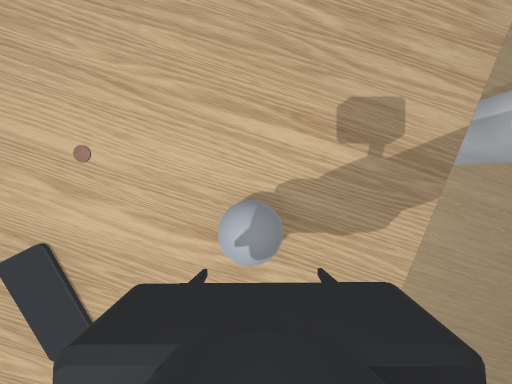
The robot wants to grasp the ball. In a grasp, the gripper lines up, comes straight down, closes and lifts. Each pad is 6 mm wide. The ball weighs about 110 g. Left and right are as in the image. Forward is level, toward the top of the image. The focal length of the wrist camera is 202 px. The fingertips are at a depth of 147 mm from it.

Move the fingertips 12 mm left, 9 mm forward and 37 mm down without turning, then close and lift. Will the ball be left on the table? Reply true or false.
true

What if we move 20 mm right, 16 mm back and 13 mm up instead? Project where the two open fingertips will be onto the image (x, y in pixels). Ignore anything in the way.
[232, 305] and [353, 305]

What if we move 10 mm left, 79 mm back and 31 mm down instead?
[207, 338] and [294, 338]

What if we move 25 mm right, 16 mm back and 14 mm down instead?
[243, 283] and [343, 282]

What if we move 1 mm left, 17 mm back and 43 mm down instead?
[218, 267] and [302, 266]

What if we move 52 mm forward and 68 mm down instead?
[223, 193] and [300, 192]

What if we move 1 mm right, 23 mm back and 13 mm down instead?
[213, 292] and [313, 291]

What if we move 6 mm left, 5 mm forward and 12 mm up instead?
[193, 273] and [313, 273]
